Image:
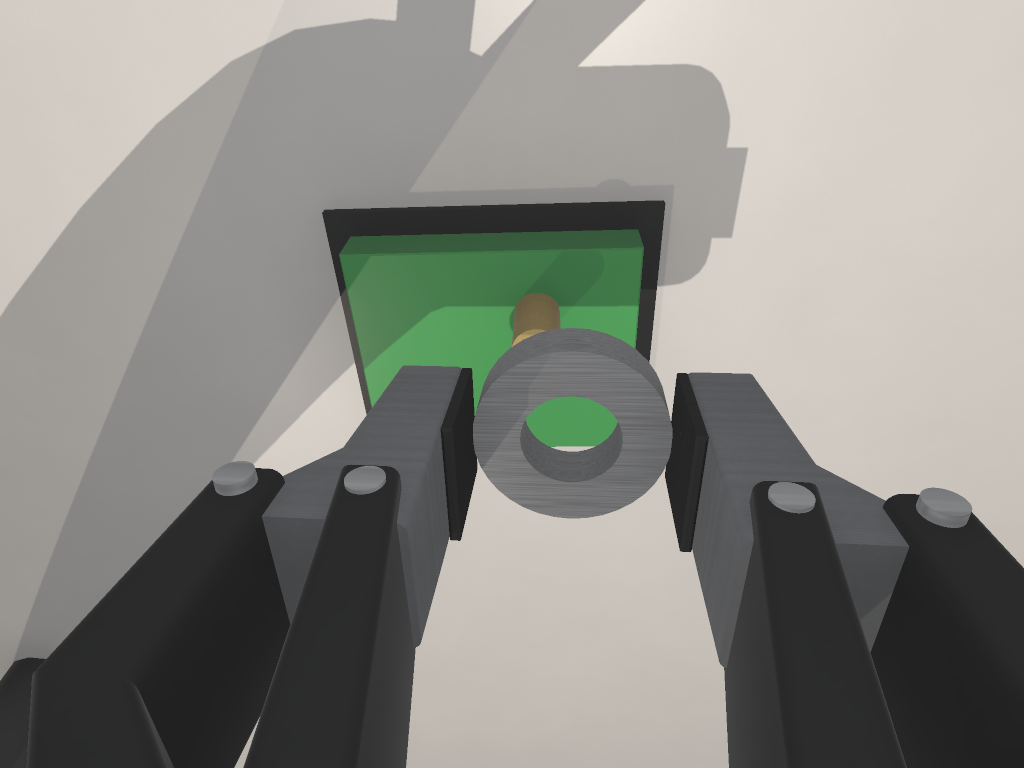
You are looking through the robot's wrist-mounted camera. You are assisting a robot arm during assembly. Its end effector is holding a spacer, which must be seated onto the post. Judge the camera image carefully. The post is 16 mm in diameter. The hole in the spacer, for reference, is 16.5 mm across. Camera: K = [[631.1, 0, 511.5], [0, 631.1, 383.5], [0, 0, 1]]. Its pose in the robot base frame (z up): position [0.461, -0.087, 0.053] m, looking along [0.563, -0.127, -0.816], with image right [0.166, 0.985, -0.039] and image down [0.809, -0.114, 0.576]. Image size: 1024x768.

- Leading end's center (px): (571, 412)
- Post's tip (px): (536, 350)
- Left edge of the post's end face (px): (511, 351)
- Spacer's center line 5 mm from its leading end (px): (571, 427)
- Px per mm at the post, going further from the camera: 2.6
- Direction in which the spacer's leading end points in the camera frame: [0.09, -0.47, 0.88]
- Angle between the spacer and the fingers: 0.0°
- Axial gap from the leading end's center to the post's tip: 0.084 m
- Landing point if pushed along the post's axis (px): (560, 229)

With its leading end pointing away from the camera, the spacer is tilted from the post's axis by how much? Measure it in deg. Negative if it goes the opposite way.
6.9

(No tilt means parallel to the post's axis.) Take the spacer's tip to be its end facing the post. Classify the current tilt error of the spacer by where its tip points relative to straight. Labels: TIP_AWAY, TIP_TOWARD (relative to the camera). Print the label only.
TIP_AWAY

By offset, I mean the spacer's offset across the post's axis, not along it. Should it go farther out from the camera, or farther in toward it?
Farther out from the camera, 40 mm.

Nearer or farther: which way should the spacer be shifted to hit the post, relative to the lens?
Farther

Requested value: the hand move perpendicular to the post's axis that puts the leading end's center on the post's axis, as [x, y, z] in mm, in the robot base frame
[39.1, -12.4, 0.0]

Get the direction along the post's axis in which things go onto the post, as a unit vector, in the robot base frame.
[0.00, 0.00, -1.00]

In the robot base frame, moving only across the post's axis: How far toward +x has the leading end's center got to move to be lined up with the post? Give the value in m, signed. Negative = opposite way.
0.039

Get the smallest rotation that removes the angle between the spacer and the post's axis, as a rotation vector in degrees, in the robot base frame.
[-2, 7, 0]

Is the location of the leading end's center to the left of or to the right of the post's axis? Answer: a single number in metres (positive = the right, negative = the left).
0.008

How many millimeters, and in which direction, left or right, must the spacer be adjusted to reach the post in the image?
8 mm, left

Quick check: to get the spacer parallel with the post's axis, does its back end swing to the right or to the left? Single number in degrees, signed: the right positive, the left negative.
2.7
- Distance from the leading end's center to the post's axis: 0.041 m
